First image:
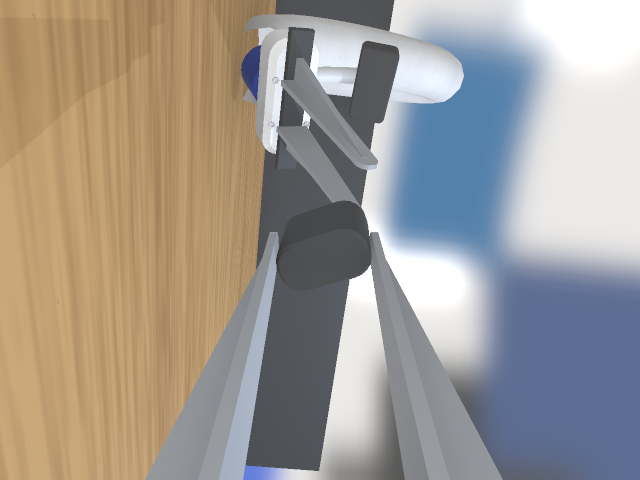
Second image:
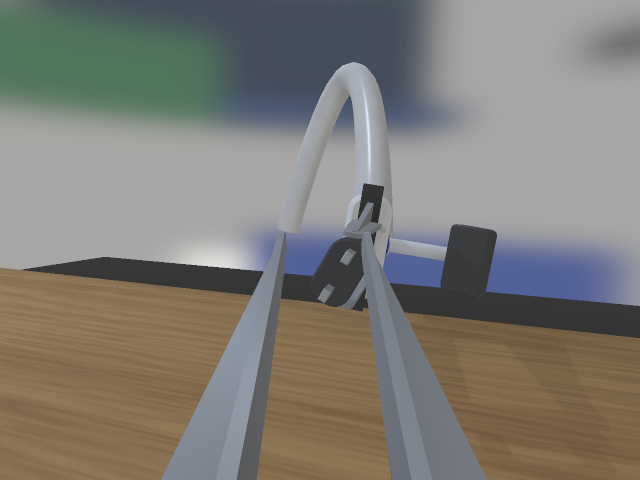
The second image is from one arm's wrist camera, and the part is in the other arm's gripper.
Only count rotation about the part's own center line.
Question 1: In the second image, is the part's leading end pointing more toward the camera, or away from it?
Toward

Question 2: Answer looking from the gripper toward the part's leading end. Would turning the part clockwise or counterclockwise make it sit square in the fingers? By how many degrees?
21.0° clockwise

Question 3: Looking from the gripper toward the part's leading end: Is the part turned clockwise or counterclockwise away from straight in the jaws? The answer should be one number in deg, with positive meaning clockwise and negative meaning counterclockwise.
-21.0

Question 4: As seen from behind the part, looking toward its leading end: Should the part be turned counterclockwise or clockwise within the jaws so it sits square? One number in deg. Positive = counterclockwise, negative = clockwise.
-21.0

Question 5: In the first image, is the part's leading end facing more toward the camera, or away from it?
Away

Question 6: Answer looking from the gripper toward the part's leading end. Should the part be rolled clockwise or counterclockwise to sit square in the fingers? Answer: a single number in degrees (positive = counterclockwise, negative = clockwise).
-21.0
